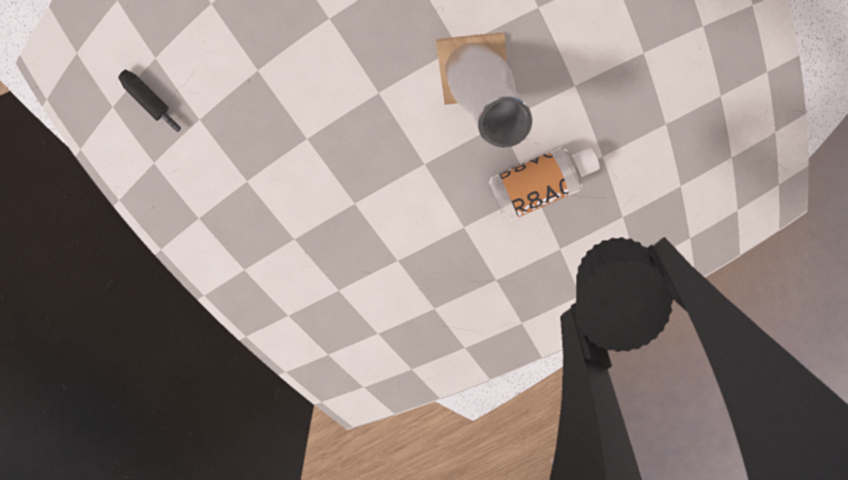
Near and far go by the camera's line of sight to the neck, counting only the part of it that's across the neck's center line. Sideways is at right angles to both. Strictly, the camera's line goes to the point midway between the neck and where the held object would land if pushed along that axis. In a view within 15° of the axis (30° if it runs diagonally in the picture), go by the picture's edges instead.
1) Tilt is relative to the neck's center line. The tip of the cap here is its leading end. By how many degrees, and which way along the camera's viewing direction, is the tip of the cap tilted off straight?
29° away from the camera

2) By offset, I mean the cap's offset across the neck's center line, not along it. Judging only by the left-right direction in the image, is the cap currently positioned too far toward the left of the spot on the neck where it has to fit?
No

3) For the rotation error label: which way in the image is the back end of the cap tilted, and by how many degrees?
Left, 6°

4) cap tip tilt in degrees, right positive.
6

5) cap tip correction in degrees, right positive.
-6

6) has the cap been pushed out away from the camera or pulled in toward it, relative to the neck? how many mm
pushed out away from the camera, 36.4 mm

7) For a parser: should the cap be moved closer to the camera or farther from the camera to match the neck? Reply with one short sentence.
It should be moved closer to the camera.

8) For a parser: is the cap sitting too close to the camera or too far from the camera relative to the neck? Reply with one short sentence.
It is too far from the camera.
